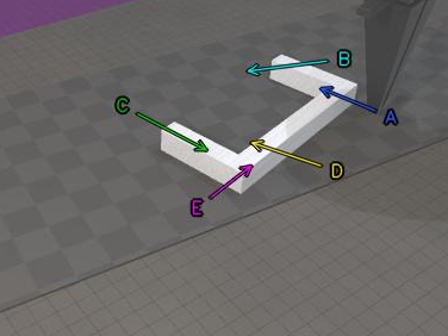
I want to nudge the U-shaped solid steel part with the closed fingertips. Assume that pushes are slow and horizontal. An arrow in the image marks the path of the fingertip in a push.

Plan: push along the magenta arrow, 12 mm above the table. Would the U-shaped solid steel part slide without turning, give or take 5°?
Yes
